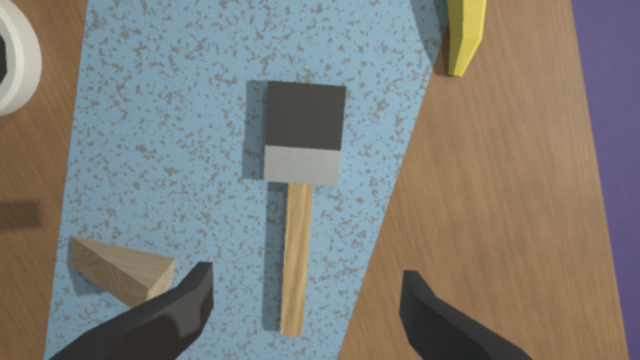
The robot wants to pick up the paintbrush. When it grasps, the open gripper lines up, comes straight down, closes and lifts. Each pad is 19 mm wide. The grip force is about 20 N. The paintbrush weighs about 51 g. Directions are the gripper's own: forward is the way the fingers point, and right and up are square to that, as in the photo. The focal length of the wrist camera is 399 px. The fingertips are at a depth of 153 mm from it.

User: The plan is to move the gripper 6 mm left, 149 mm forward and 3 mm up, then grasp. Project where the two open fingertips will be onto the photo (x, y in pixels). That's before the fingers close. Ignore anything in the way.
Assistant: (255, 180) and (352, 185)

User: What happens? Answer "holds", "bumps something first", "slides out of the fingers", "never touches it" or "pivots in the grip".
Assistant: holds

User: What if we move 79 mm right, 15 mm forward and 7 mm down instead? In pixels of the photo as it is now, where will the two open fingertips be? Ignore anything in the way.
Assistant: (408, 289) and (575, 296)

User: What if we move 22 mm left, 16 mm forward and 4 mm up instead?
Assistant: (169, 254) and (341, 261)

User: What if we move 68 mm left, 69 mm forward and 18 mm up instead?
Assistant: (118, 184) and (252, 190)

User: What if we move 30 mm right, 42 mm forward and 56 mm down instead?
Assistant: (292, 343) and (430, 348)
